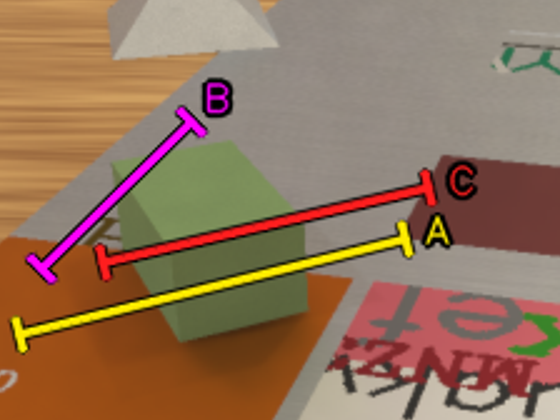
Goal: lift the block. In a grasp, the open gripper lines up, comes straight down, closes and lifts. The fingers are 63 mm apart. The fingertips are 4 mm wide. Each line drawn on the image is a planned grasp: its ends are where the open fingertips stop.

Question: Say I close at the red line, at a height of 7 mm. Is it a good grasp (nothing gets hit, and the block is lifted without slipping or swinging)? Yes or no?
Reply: Yes
